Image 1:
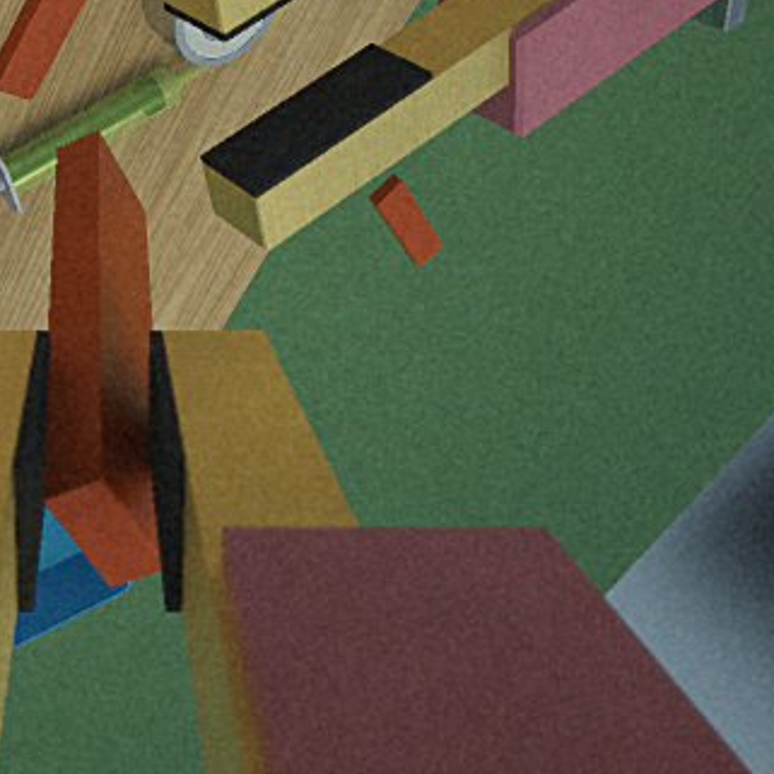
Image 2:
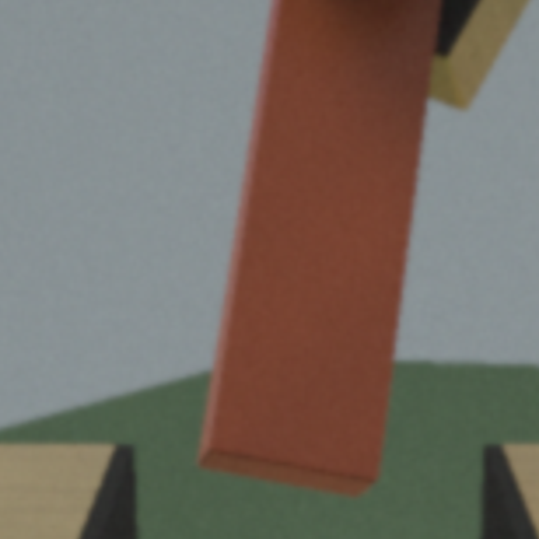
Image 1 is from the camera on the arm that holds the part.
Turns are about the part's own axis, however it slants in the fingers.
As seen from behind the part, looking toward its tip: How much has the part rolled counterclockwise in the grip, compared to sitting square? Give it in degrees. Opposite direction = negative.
27.2
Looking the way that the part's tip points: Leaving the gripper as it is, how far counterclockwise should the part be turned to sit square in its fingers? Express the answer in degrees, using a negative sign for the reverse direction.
-27.2
